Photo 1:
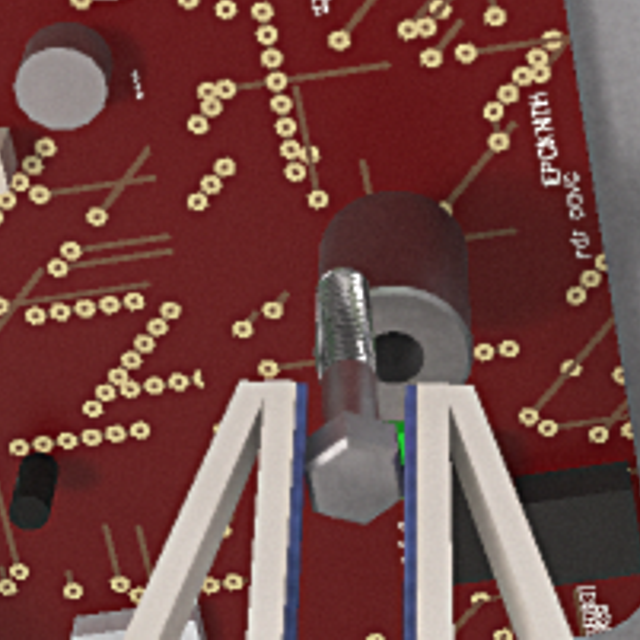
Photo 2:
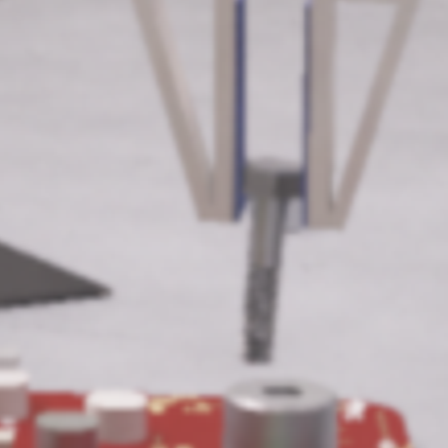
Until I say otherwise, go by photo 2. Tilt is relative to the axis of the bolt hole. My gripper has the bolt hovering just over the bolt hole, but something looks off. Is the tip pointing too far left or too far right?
Too far left.
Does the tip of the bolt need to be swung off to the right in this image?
Yes.
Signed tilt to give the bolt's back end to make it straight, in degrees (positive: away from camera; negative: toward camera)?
+2°
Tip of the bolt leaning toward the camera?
No
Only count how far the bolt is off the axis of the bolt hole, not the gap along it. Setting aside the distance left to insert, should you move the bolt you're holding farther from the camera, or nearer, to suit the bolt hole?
Nearer
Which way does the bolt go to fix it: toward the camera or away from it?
Toward the camera, 7.3 mm.
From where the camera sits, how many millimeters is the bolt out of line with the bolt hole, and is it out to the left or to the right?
2.9 mm, to the left
